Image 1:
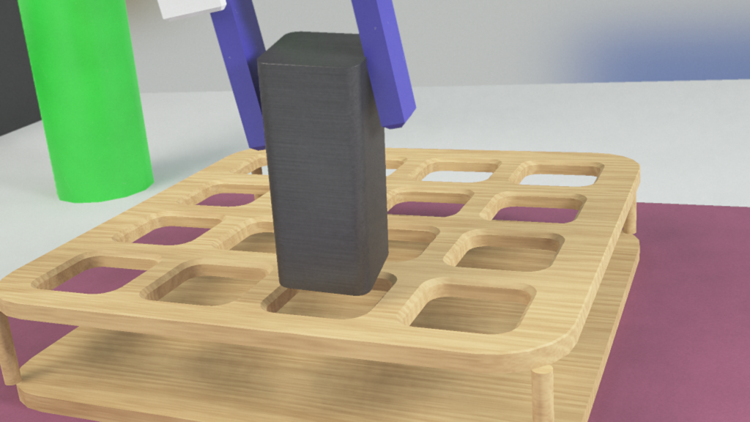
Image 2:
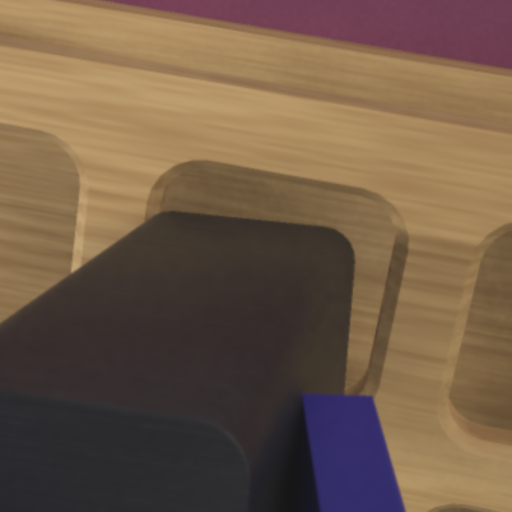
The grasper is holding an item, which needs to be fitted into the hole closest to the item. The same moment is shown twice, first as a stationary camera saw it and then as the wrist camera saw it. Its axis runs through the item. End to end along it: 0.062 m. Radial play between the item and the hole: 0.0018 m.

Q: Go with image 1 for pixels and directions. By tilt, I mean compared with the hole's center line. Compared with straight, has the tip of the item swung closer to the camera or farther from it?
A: farther
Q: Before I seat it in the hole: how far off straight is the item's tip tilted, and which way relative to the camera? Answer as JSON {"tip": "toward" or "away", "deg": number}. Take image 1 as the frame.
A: {"tip": "away", "deg": 10}
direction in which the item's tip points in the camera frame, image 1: [0.04, 0.88, 0.47]
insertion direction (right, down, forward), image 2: [0.15, -0.33, 0.93]
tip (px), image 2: (241, 323)
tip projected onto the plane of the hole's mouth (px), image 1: (337, 290)
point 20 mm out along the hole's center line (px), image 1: (322, 222)
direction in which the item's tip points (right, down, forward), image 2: [0.23, -0.18, 0.96]
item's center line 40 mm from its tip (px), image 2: (147, 454)
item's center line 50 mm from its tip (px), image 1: (323, 94)
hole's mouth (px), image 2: (264, 296)
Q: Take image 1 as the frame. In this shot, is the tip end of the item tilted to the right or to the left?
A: It's tilted to the left.
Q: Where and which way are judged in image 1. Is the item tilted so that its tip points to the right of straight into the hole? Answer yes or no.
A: no
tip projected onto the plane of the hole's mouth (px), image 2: (248, 300)
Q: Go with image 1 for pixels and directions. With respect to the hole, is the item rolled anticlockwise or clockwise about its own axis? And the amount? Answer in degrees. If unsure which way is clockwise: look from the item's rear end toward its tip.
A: anticlockwise, 6 degrees
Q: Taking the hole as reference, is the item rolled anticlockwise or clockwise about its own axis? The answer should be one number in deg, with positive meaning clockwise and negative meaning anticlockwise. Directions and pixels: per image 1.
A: -6
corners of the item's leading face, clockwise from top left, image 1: (305, 239), (391, 248), (367, 297), (274, 286)
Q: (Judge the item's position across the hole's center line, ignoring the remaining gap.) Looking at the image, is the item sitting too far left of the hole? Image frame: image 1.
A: No
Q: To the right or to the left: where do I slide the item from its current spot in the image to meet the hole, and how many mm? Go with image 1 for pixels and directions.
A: To the left, 2 mm
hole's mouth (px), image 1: (329, 291)
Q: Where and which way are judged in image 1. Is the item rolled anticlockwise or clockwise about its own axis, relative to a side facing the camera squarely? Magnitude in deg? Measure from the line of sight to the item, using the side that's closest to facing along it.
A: clockwise, 19 degrees
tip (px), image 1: (335, 267)
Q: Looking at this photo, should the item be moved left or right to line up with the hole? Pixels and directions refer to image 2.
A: It should be moved right.
